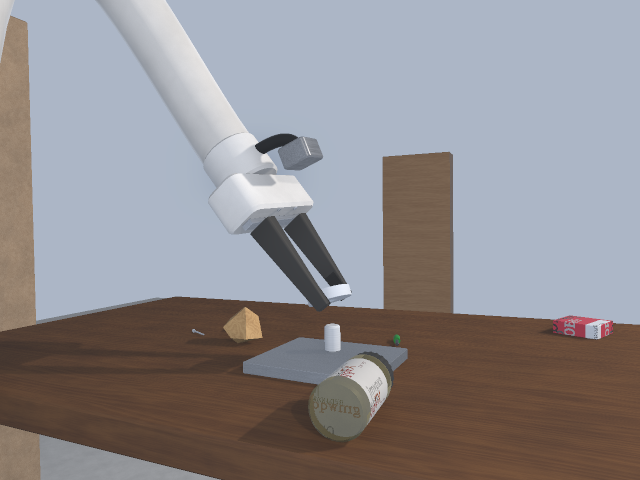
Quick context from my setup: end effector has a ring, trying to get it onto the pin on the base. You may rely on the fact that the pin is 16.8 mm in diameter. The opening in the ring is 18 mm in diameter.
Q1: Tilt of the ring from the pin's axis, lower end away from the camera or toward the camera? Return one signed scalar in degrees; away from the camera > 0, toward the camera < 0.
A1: -15
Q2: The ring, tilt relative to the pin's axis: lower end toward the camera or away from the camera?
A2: toward
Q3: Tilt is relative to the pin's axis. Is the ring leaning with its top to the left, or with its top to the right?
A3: Top to the left
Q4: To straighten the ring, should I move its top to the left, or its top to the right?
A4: Top to the right
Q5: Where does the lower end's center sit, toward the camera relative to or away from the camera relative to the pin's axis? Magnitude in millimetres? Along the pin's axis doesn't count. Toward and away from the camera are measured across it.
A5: Unclear from this view: probably between 17.0 mm toward and 5.0 mm away. I'd look again from closer, or from another side.
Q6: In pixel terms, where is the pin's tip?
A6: (332, 324)
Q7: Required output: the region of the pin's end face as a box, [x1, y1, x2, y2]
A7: [326, 323, 338, 326]
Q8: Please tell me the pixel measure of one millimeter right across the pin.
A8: 0.9
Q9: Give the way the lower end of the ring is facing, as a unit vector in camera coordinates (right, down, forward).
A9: [0.26, 0.94, -0.23]
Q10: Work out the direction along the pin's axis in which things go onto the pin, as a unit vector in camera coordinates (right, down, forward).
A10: [0.01, 1.00, 0.03]
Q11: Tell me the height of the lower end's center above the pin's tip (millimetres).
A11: 26.5 mm
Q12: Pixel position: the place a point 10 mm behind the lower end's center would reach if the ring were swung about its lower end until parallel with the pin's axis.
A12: (330, 291)
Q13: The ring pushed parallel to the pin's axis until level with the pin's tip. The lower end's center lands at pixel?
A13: (330, 325)
